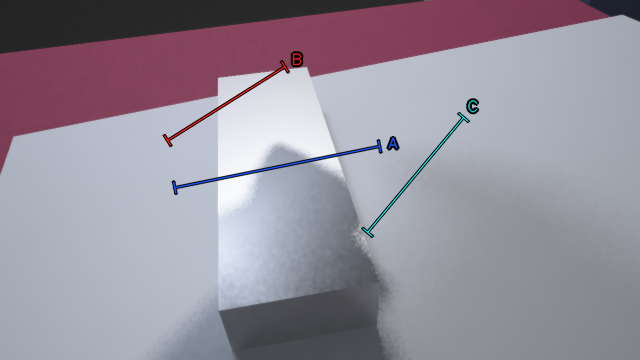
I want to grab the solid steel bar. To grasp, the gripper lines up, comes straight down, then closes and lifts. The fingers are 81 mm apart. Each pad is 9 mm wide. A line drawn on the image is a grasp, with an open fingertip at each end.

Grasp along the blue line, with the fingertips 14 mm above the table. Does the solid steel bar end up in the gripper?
Yes
